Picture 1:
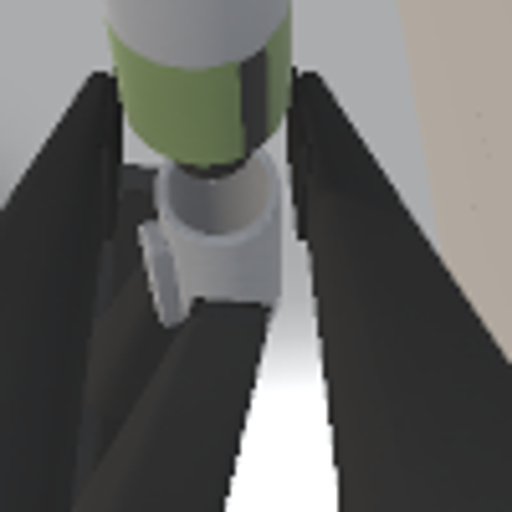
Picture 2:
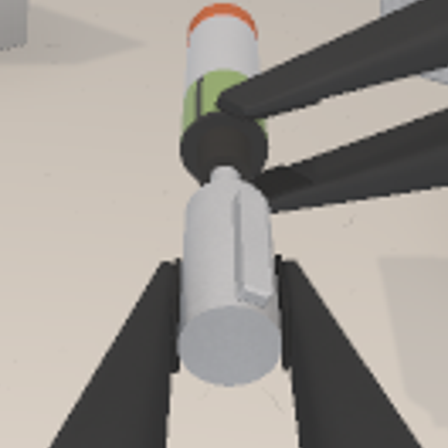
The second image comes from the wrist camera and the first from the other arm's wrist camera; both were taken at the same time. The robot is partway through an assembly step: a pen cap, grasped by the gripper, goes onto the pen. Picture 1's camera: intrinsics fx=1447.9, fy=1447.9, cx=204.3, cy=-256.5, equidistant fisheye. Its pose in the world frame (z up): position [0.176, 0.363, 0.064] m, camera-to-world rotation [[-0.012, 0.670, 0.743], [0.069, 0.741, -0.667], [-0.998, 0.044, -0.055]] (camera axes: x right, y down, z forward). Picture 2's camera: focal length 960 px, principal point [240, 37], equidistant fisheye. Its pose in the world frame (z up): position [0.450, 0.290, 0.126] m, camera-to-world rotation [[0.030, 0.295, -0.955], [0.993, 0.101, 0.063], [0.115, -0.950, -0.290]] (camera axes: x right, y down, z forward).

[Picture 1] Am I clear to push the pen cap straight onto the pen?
Yes. It's lined up and straight, so push it straight on.
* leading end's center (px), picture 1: [217, 187]
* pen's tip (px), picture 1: [213, 167]
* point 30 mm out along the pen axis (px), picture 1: [223, 271]
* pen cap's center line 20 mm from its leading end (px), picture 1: [224, 256]
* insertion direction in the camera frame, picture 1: [-0.05, -0.67, -0.74]
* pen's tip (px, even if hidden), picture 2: [225, 199]
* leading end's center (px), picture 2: [227, 215]
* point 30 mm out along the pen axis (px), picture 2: [227, 311]
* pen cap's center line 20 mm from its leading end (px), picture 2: [228, 288]
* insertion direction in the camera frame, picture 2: [-0.02, -0.35, 0.94]
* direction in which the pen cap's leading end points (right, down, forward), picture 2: [-0.02, -0.35, 0.94]
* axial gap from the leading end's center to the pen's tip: 4.4 mm
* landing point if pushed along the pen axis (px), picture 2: [227, 200]
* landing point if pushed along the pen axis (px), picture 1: [216, 170]
